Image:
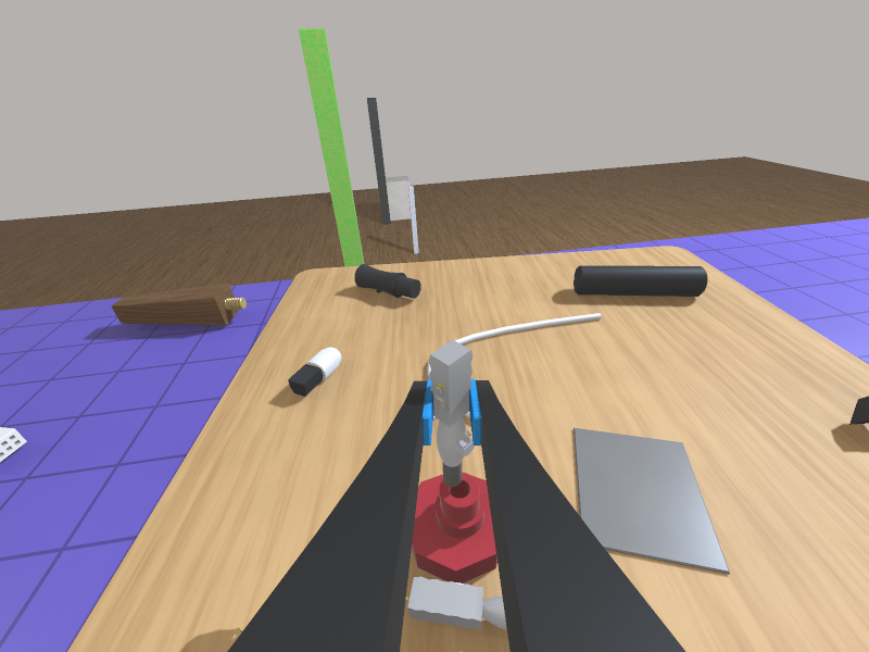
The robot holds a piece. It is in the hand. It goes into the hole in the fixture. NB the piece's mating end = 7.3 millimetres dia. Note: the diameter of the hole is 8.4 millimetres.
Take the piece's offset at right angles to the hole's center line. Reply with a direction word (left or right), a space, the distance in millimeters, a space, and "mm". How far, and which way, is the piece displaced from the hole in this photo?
left 2.6 mm

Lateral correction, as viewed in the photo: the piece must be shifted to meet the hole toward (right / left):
Right

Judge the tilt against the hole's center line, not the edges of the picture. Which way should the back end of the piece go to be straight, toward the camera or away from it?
Away from the camera, by 2°.

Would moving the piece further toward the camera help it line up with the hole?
Yes
